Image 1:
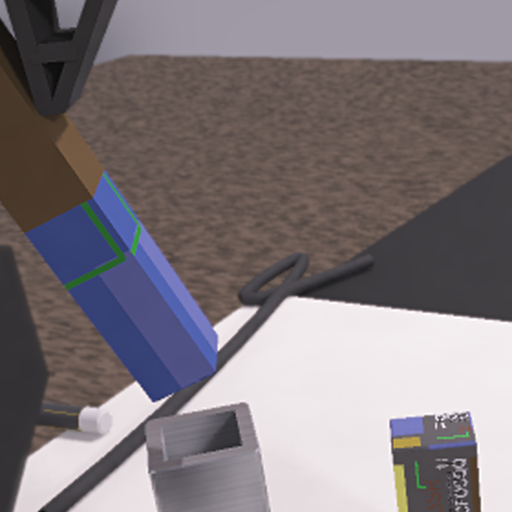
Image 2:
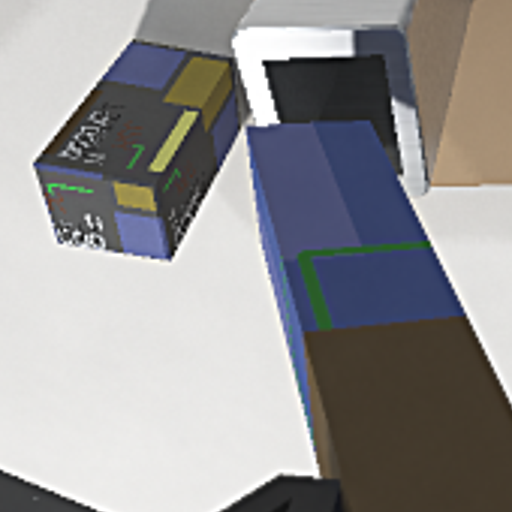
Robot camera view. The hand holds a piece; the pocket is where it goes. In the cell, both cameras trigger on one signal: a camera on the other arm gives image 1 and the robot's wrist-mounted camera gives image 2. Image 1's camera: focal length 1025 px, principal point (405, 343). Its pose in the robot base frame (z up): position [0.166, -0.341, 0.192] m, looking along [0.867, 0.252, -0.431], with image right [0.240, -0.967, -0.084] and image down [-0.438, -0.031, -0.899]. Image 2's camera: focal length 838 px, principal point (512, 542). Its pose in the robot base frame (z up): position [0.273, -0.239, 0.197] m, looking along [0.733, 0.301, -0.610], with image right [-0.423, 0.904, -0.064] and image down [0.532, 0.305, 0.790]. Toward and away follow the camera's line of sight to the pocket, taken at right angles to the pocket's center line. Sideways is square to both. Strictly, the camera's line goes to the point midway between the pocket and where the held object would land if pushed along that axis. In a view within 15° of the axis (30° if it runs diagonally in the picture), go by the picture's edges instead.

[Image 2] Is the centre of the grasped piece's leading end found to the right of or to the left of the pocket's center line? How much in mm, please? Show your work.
Leading end at (312, 181), pocket at (335, 120)
Gap along the axis ≈ 15.3 mm
Pushed straight in, it lands at (336, 121)
Its miss has a component of 0.8 px to the right
Scale that way ≈ 7.91 px/mm
Offset = 0.8 / 7.91 = 0.1 mm
So: Right, 0.1 mm
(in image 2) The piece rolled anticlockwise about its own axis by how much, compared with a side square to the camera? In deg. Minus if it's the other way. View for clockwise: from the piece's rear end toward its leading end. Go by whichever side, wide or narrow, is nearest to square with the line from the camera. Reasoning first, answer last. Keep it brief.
Across its leading end, its midline runs from (258, 184) to (365, 178)
Square to the camera, that would run from (261, 197) to (363, 164)
So it's rolled about 15° clockwise
So: -15
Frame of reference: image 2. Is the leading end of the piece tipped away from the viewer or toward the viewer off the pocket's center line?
Away
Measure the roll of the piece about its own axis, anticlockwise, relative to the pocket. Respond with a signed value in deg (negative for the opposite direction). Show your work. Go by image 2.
Across its leading end, its midline runs from (258, 184) to (365, 178)
Matched to the pocket, that would run from (259, 192) to (364, 169)
So it's rolled about 9° clockwise
So: -9
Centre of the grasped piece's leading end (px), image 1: (188, 370)
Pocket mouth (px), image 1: (200, 434)
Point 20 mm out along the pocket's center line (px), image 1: (184, 350)
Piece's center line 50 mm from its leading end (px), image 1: (41, 168)
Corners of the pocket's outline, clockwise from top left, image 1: (160, 424), (234, 409), (242, 445), (163, 461)
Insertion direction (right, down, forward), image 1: [0.08, 0.90, 0.43]
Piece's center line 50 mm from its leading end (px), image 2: (406, 440)
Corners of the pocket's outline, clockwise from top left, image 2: (260, 59), (383, 54), (404, 176), (293, 179)
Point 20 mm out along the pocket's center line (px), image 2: (304, 199)
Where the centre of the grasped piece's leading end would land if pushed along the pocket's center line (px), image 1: (200, 434)
